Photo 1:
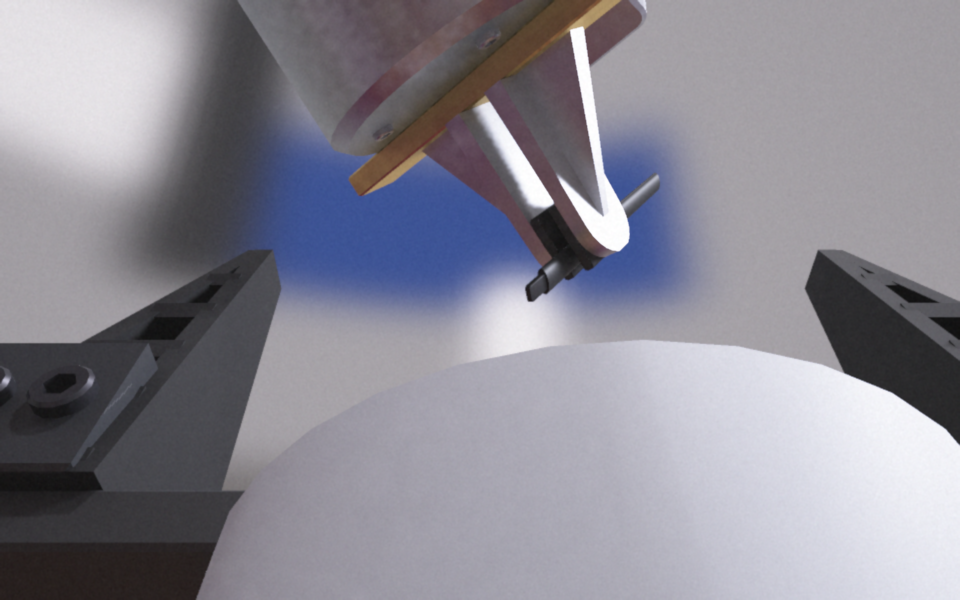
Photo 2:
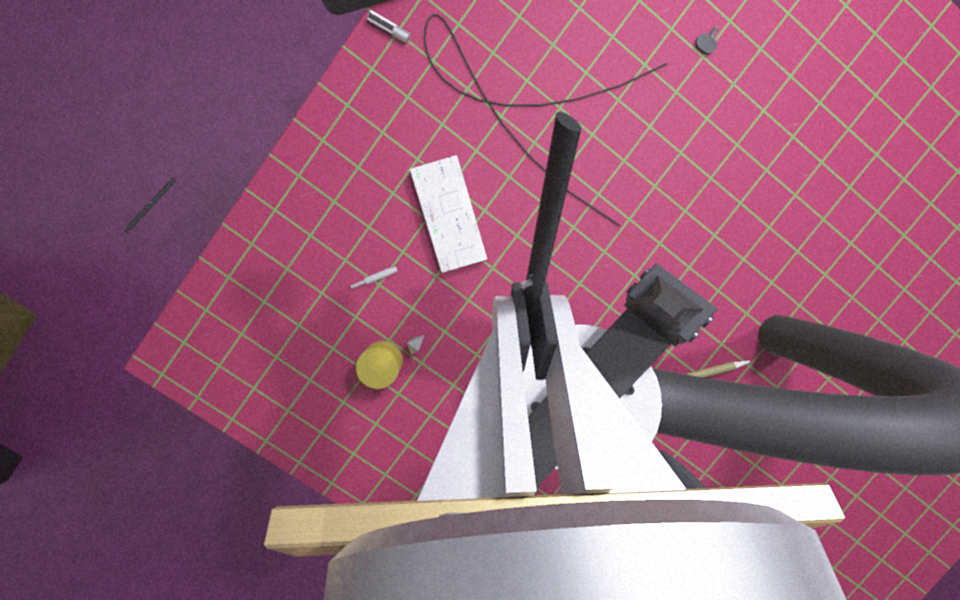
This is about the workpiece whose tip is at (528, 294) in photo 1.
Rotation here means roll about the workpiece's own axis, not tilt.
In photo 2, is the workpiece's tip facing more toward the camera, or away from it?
away

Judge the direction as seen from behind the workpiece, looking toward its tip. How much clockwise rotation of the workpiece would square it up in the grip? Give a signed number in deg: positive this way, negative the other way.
+25

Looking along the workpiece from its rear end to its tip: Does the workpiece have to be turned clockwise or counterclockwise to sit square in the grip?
clockwise

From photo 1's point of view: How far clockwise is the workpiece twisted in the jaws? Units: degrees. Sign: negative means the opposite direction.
+25
